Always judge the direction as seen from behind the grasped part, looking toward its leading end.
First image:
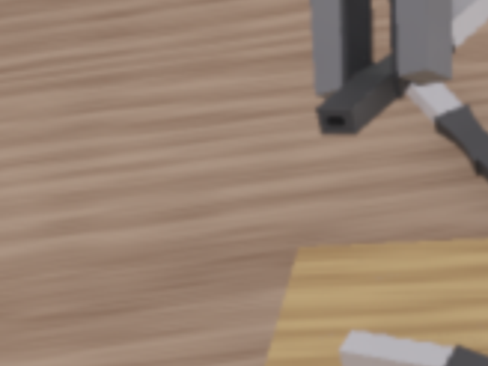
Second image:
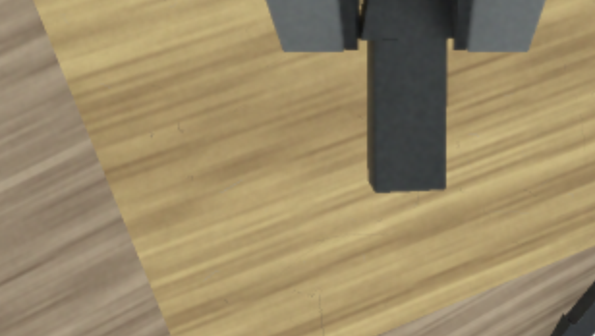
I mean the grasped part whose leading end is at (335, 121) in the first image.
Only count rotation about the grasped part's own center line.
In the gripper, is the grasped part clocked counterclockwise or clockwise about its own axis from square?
Counterclockwise
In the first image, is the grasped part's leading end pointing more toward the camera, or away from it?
Toward
